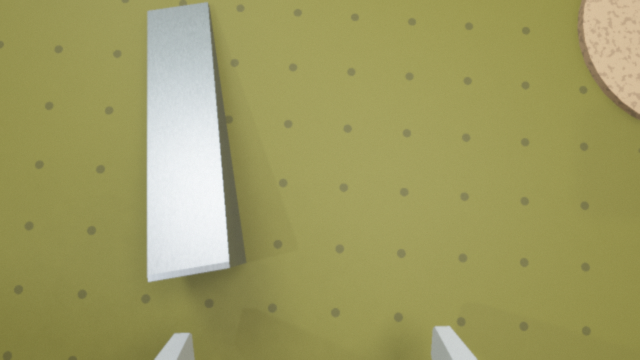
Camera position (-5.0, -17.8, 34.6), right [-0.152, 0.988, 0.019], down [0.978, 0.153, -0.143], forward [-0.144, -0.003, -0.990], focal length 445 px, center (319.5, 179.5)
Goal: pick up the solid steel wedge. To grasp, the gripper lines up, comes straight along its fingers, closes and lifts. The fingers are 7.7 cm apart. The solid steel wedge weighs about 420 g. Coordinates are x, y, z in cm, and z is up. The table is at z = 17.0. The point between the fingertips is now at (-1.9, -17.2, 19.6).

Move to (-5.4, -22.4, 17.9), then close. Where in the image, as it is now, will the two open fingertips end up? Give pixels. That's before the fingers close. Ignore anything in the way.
(86, 217) and (294, 213)

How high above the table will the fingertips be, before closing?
0.9 cm

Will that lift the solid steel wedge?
Yes

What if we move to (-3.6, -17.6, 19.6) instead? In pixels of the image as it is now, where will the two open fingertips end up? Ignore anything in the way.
(191, 292) and (426, 286)
